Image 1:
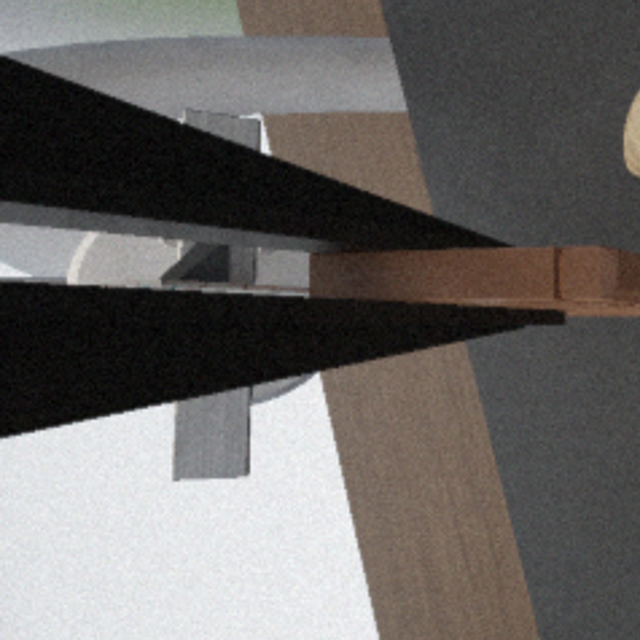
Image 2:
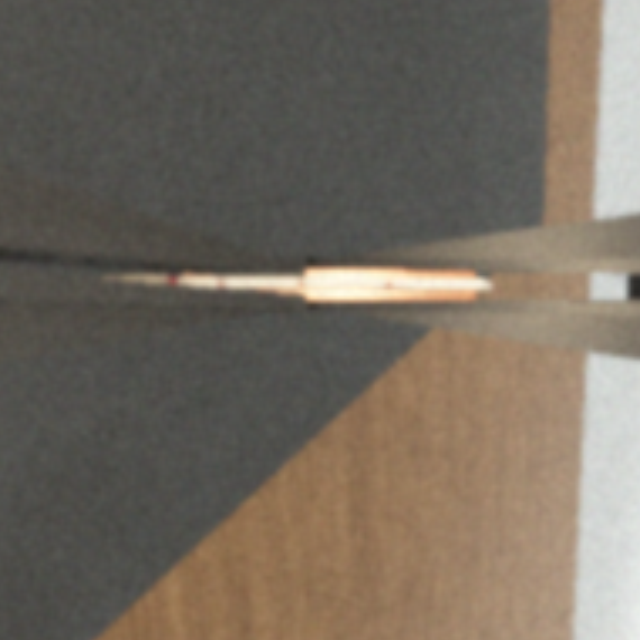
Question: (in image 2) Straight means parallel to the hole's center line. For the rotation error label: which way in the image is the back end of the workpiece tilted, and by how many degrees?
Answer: Left, 15°
